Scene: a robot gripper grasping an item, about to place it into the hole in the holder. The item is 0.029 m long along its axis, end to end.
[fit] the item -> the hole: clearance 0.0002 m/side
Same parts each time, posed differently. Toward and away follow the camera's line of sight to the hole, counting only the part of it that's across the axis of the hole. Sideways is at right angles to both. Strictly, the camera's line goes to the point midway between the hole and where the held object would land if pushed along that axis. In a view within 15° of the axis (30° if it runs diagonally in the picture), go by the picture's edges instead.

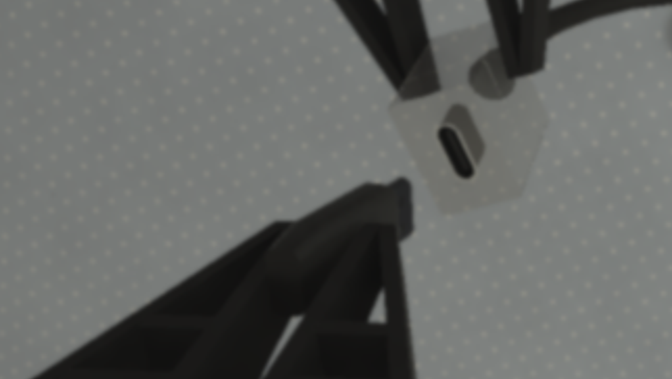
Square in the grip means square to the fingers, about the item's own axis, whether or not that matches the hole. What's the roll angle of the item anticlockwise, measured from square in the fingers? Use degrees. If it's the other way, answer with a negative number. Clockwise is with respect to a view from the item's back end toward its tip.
-1
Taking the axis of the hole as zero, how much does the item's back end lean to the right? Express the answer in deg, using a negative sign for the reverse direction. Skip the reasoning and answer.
-15
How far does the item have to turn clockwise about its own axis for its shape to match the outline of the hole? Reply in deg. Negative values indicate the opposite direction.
-18

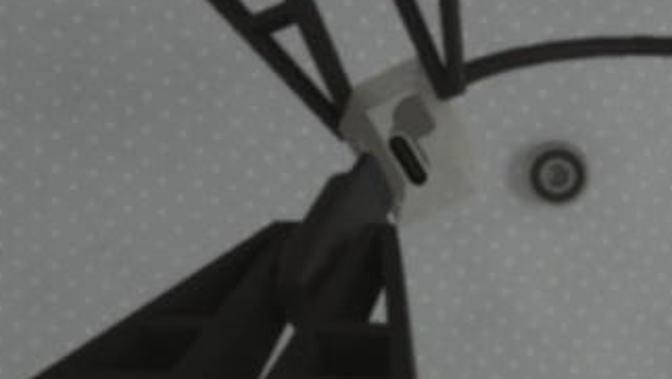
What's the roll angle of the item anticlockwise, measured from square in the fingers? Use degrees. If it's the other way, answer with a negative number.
16
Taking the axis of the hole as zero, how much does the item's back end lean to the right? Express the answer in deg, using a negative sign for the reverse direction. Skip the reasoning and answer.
-10
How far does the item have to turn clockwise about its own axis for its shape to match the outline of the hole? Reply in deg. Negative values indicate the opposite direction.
-8

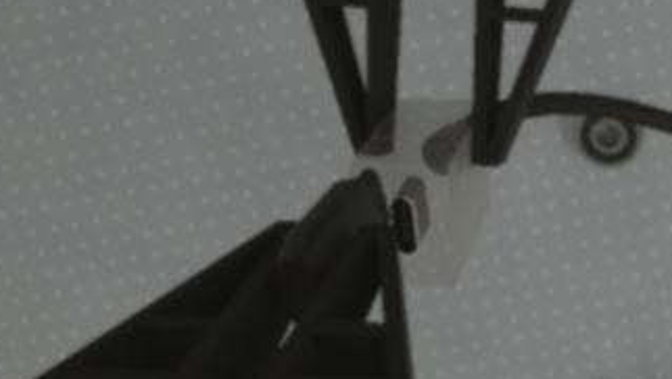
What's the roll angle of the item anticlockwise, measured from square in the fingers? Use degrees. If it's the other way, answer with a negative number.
10
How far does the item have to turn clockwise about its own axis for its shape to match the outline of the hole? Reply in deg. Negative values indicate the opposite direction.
10

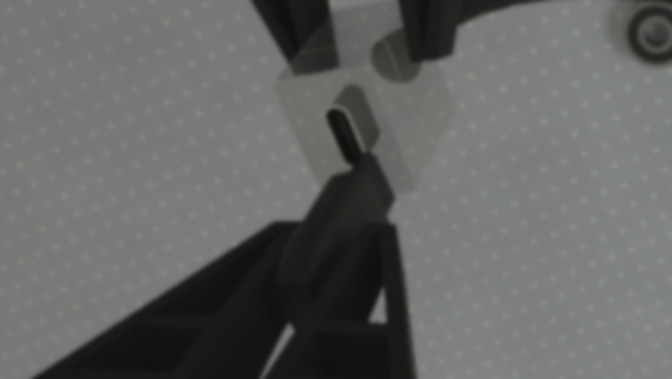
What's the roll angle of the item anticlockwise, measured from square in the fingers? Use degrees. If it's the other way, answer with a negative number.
15
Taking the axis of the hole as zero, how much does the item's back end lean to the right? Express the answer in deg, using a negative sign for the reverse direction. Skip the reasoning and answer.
0
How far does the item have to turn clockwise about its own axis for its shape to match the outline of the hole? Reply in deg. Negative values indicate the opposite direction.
3

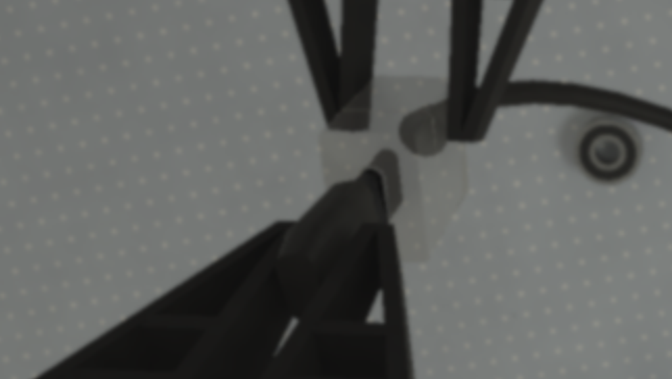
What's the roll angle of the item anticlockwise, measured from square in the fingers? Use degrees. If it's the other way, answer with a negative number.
11
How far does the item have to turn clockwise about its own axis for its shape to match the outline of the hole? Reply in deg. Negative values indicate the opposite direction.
10

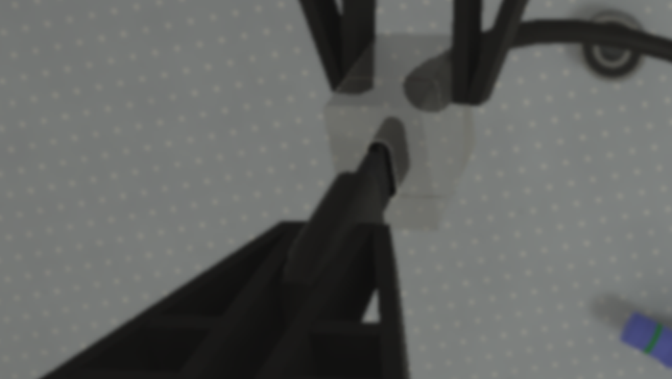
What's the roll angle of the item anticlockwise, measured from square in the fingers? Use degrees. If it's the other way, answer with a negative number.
0
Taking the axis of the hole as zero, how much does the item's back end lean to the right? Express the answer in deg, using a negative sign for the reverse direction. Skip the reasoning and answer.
0
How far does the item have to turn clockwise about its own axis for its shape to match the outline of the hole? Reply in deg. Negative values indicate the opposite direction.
0
